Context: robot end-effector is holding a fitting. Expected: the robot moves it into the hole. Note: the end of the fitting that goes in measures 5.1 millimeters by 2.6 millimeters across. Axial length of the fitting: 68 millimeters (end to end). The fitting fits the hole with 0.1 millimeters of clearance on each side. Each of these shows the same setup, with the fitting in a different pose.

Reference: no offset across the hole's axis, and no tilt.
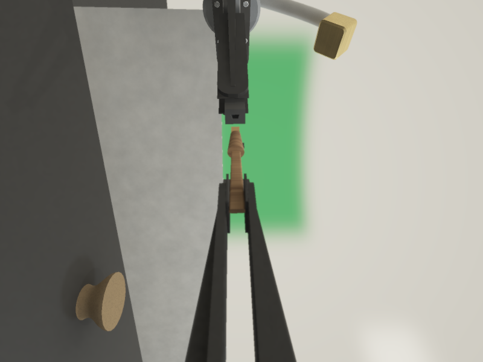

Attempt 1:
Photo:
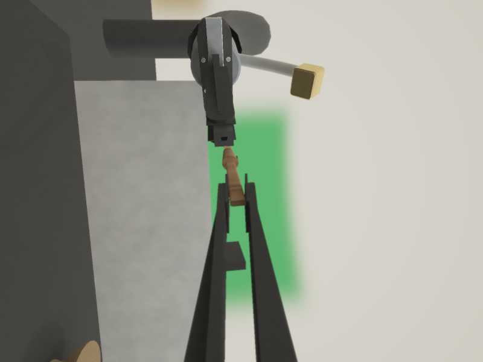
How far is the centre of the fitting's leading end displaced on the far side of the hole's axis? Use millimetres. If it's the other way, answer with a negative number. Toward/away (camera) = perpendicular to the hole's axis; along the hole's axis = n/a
2.1

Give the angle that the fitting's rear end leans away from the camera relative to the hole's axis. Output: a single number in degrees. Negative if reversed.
-1
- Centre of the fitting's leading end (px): [227, 148]
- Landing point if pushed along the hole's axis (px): [226, 141]
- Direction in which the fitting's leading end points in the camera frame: [-0.12, -0.46, 0.88]
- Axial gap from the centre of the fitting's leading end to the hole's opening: 12.8 mm

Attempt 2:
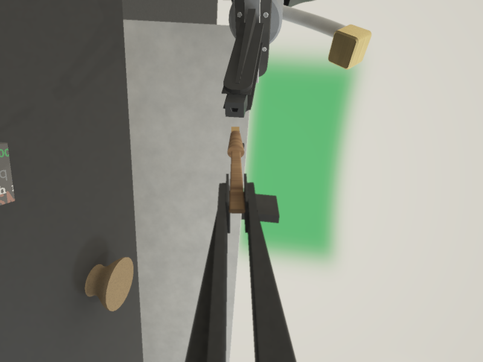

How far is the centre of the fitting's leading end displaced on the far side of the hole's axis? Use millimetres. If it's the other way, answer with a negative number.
-2.6

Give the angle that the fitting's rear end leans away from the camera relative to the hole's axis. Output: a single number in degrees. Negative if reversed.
1
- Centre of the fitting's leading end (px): [235, 128]
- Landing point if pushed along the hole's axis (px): [241, 109]
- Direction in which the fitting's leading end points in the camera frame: [-0.02, -0.69, 0.73]
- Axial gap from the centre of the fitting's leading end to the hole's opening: 29.3 mm
